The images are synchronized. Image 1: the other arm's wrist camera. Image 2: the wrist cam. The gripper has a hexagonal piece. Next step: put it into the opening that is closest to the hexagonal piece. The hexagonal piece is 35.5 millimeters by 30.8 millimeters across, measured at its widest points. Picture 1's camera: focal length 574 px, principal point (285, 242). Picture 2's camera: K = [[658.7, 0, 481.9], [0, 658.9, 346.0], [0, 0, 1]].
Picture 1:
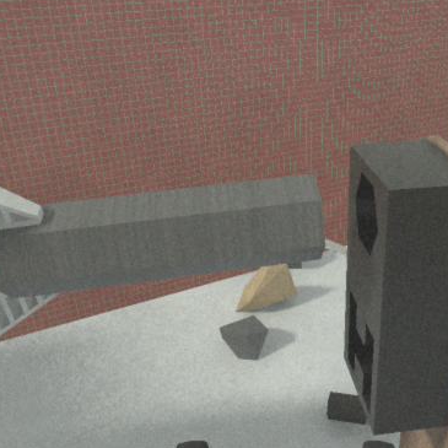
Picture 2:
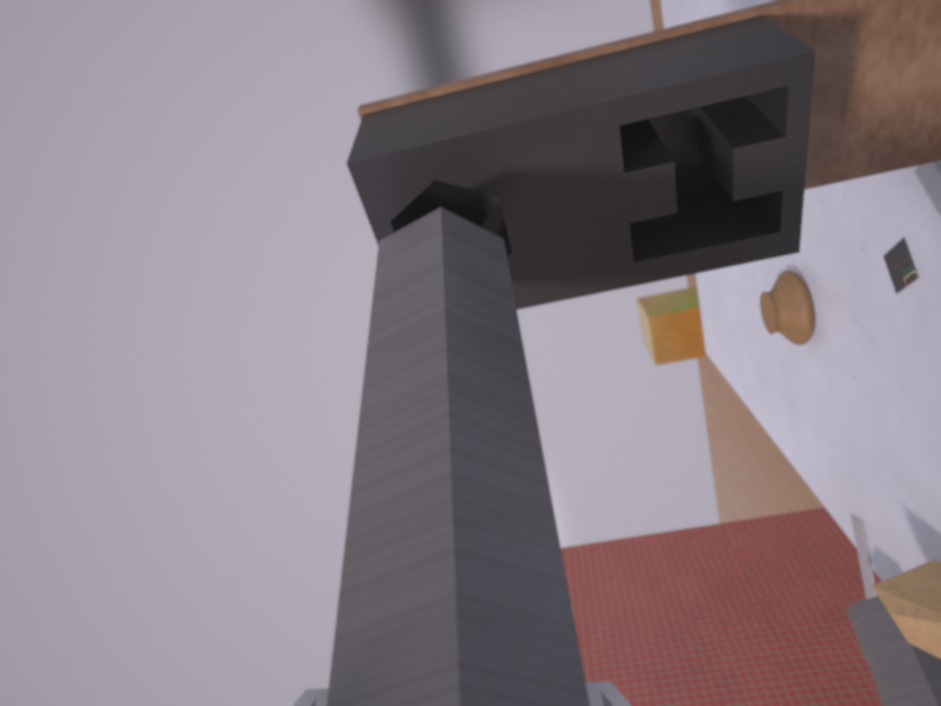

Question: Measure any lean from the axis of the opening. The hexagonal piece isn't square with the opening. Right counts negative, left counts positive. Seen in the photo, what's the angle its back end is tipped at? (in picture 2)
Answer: -3°

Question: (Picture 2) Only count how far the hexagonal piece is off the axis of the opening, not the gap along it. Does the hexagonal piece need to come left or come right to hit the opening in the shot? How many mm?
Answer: Right, 2.3 mm

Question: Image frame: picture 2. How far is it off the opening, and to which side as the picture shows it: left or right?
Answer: 2.3 mm to the left

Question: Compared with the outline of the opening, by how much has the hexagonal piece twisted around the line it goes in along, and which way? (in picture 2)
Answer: Clockwise, 14°.

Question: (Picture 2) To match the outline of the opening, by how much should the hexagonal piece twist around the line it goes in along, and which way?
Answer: Anticlockwise, 14°.

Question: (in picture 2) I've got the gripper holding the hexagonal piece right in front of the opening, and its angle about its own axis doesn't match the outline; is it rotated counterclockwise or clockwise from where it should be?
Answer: It's rotated 14° clockwise from where it should be.

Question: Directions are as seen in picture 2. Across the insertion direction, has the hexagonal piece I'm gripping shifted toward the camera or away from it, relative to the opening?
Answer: It has shifted toward the camera.

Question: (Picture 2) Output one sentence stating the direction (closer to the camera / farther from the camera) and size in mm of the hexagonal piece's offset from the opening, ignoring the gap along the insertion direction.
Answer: The hexagonal piece is 2.3 mm closer to the camera.

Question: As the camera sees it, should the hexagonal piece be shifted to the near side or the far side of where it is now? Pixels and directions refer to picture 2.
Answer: the far side
